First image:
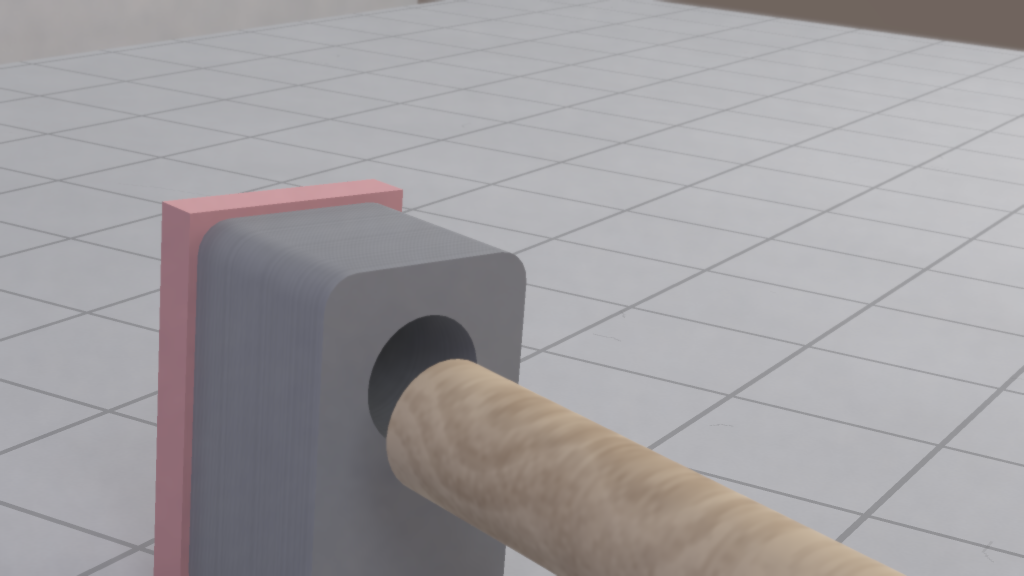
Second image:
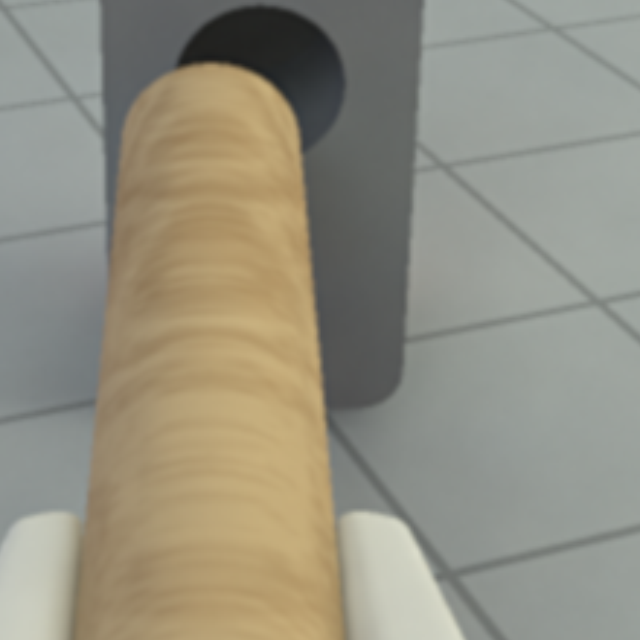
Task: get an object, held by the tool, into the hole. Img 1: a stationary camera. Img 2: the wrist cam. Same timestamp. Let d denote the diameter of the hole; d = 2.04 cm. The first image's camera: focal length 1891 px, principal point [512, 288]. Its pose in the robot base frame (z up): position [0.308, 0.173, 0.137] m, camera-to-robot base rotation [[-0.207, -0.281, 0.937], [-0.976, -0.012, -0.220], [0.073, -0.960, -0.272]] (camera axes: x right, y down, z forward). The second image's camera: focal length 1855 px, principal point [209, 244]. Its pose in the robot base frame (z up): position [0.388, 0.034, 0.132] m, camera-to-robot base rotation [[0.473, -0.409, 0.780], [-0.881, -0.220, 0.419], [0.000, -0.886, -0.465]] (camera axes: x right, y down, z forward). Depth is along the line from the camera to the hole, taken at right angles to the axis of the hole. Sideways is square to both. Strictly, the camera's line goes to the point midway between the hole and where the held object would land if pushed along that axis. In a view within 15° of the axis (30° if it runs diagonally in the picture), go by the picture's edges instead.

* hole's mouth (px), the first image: [423, 381]
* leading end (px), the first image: [443, 426]
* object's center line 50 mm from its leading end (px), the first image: [693, 561]
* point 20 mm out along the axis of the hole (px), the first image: [510, 422]
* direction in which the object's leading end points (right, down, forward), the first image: [-0.64, -0.28, 0.72]
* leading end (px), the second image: [210, 145]
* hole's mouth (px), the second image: [259, 86]
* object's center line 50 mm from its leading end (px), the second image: [209, 394]
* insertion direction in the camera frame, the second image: [0.00, -0.46, 0.89]
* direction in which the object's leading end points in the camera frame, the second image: [0.00, -0.49, 0.87]
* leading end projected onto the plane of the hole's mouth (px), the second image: [210, 102]
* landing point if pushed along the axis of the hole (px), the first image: [391, 400]

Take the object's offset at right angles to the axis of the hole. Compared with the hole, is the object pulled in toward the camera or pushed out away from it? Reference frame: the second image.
Pushed out

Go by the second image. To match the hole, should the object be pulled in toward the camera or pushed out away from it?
Pulled in

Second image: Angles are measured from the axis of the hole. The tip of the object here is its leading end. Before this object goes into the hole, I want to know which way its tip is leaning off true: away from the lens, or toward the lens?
Toward the lens
